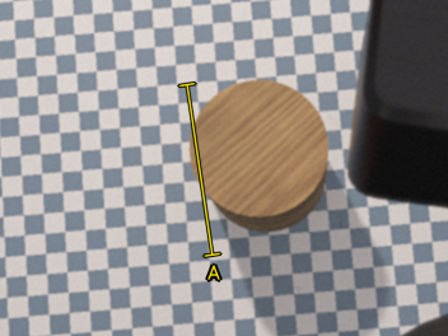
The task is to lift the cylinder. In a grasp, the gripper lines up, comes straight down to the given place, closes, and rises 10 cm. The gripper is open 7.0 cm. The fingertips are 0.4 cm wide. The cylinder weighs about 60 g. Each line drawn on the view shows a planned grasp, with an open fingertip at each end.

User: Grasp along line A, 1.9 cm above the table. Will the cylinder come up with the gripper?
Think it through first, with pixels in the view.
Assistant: Open fingertips: (187, 84) and (212, 254)
Way in: clear.
The fingers overlap it by 3.0 cm from their tips.
They meet a corner or a slope.
That's too steep for friction to hold.
Answer: No.
